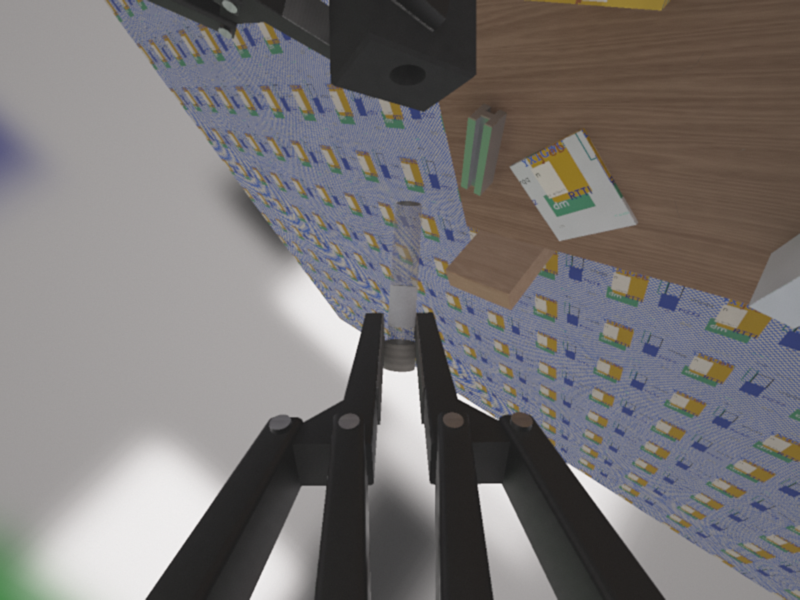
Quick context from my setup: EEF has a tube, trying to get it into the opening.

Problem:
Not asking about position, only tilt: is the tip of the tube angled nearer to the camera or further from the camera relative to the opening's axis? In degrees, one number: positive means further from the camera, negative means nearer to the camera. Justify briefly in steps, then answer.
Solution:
If it were straight, the tube would be seen about 78° from end-on
It's seen about 79° from end-on
Its back end leans 79 - 78 = 1° further from the camera, so its tip points nearer to the camera
Final answer: -1
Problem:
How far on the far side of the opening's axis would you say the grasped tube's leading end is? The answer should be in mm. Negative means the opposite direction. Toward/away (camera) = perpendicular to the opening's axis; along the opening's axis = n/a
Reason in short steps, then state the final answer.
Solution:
Tip at (408, 203), opening at (407, 75)
Gap along the axis ≈ 45.5 mm
Pushed straight in, it lands at (407, 68)
Its miss has a component of 7.5 px nearer to the camera
Scale that way ≈ 1.68 px/mm
Offset = 7.5 / 1.68 = 4.5 mm
Final answer: -4.5
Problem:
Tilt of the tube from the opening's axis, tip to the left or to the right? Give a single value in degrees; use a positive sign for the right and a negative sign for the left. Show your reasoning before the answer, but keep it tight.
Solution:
Tip at (408, 203)
50 mm back along its center line: (400, 345)
If it were straight, that would be at (409, 346)
The difference has a component of 9.4 px to the left
At about 2.81 px/mm, that's 9.4 / 2.81 = 3.3 mm
Its back end leans asin(3.3 / 50) = 4° that way, so its tip points to the right
Final answer: 4
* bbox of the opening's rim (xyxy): [389, 64, 426, 85]
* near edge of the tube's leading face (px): (408, 201)
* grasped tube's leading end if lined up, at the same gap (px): (408, 206)
